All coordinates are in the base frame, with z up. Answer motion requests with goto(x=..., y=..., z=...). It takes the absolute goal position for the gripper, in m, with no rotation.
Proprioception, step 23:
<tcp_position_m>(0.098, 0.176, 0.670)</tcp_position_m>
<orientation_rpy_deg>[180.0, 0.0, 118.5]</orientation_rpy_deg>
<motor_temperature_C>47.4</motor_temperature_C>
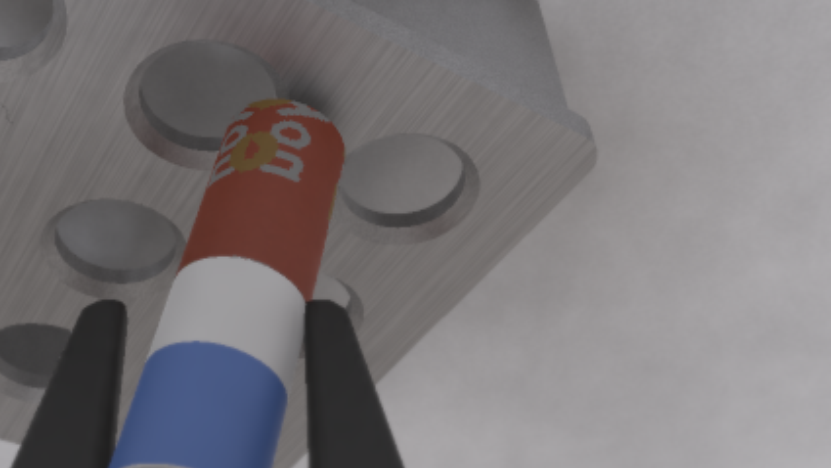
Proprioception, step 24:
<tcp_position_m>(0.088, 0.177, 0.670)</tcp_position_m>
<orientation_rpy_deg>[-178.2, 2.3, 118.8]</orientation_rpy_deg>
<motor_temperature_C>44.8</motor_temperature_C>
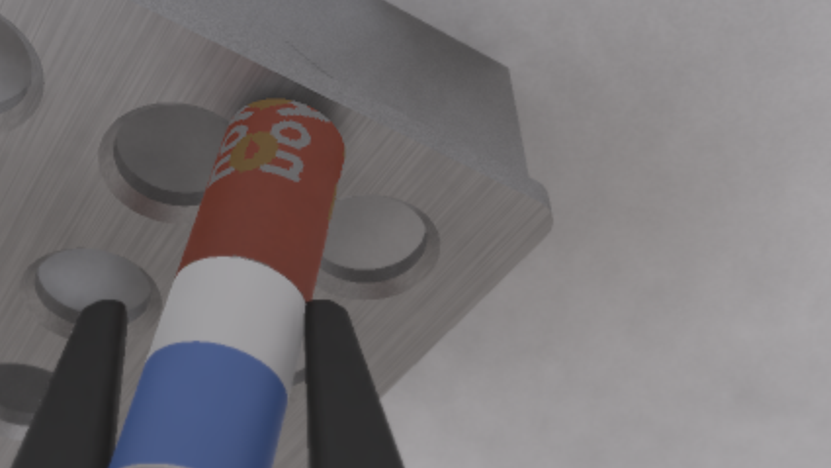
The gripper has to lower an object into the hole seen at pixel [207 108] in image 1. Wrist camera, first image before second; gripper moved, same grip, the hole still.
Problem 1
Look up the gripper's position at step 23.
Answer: (0.098, 0.176, 0.670)
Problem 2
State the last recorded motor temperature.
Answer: 44.8 C
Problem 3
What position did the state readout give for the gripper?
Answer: (0.088, 0.177, 0.670)
